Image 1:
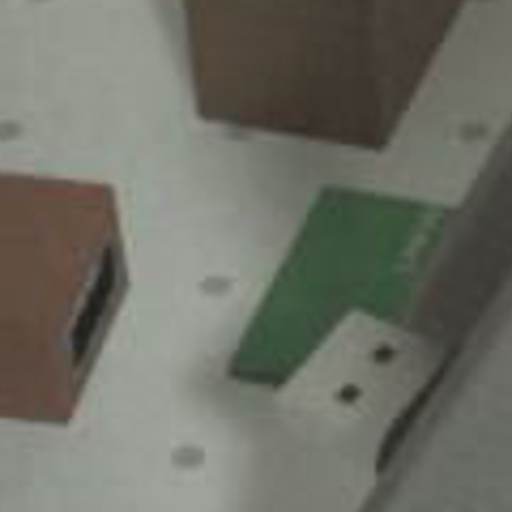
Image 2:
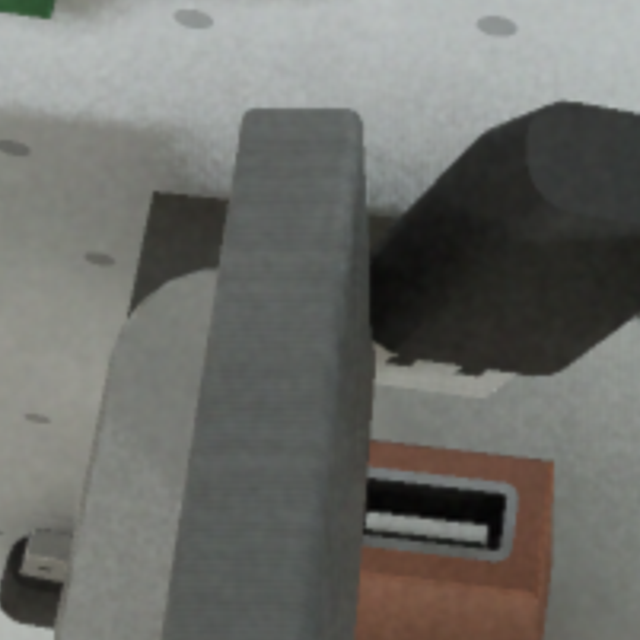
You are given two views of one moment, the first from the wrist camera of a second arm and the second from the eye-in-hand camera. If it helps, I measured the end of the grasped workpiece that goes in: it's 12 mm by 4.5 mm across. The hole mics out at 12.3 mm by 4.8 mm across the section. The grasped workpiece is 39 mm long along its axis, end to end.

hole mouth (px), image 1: (92, 305)
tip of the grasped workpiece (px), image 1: (316, 368)
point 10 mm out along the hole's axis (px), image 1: (203, 317)
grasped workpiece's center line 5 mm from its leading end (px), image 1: (362, 389)
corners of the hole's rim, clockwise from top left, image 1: (109, 238), (116, 281), (76, 372), (68, 330)
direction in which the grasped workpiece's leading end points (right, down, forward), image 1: [-0.83, -0.42, 0.36]
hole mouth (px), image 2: (427, 513)
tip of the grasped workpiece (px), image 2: (409, 359)
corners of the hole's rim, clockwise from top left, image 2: (355, 476), (507, 493), (500, 551), (346, 533)
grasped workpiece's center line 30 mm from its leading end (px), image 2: (572, 218)
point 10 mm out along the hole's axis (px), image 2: (422, 473)
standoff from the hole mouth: 19.4 mm
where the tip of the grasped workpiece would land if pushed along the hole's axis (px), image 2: (421, 446)
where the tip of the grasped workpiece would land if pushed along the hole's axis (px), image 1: (105, 343)

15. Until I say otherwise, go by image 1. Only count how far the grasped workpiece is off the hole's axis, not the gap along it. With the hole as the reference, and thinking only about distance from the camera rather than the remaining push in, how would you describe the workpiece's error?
Further from the camera than the target

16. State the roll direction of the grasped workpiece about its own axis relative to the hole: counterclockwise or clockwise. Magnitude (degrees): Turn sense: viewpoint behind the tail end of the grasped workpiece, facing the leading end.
counterclockwise, 6.6°

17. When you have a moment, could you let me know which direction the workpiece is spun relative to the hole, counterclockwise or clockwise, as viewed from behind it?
Counterclockwise

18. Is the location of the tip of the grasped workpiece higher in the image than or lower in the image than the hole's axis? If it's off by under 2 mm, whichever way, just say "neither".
lower

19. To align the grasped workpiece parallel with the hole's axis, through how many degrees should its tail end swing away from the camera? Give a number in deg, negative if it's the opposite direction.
16.8

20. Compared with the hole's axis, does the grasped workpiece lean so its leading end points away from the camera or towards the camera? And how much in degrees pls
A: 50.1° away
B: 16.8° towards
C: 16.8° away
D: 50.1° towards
C

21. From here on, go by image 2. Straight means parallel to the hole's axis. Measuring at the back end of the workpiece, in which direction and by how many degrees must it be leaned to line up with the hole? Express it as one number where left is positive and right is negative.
+21.8°

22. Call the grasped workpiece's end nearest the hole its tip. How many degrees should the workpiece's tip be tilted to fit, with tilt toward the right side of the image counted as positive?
21.8°

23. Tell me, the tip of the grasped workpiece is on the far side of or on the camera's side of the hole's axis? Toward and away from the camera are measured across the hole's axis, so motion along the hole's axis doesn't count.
far side

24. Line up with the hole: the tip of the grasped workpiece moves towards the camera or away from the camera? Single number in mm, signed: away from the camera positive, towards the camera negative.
-5.6
